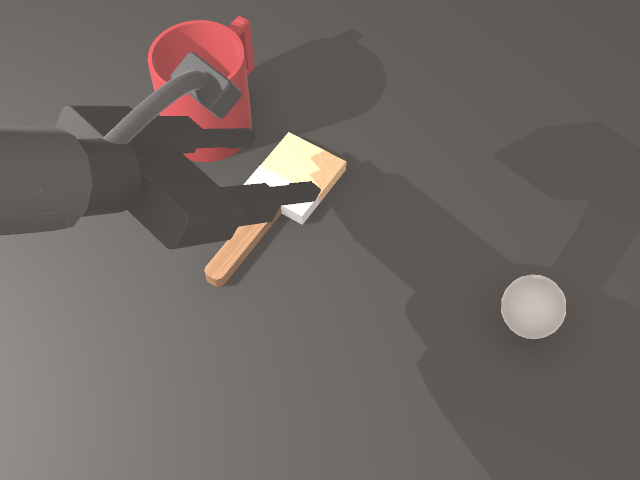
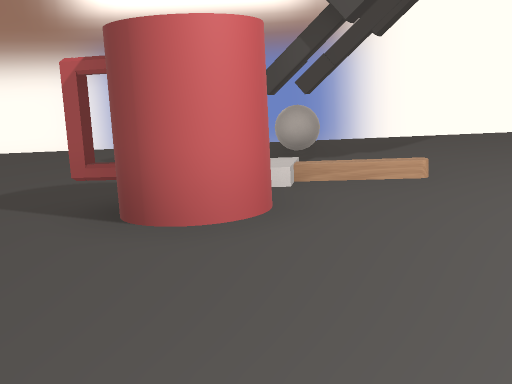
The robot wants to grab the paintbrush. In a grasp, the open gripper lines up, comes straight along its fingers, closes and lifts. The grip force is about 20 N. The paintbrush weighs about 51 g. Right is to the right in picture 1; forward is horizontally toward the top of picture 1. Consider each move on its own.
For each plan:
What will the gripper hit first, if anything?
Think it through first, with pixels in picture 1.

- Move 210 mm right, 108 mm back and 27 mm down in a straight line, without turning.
Path of the gripper's tip: (280, 164) to (546, 292)
Height above the table: 65 mm to 38 mm
After 175 mm, a finger hits the ball at (512, 296).
Answer: The ball

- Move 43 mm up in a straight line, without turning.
Path of the gripper's tip: (280, 164) to (278, 131)
Height above the table: 65 mm to 107 mm
Nothing is in the way.
Answer: Nothing

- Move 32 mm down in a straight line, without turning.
Path of the gripper's tip: (280, 164) to (282, 187)
Height above the table: 65 mm to 32 mm
Nothing is in the way.
Answer: Nothing

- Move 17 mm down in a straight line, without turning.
Path of the gripper's tip: (280, 164) to (281, 176)
Height above the table: 65 mm to 48 mm
Nothing is in the way.
Answer: Nothing
